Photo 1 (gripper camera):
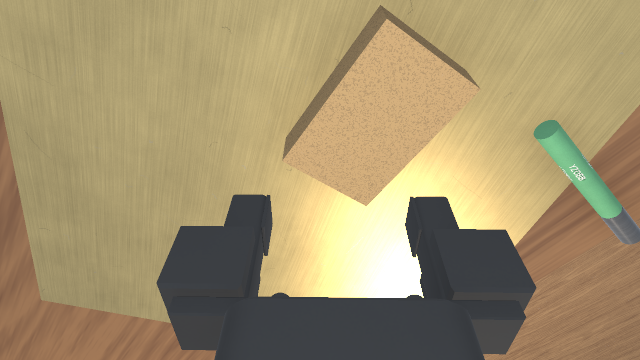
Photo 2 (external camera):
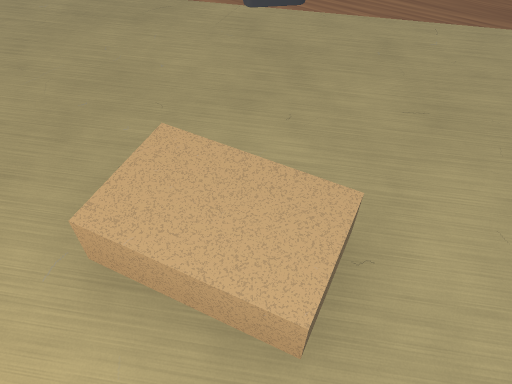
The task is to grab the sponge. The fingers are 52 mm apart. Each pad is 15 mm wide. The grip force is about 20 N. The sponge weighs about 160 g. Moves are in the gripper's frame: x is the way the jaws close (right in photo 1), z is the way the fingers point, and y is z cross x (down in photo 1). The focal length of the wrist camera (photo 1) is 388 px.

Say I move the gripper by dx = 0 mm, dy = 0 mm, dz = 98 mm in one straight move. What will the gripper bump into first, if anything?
The sponge
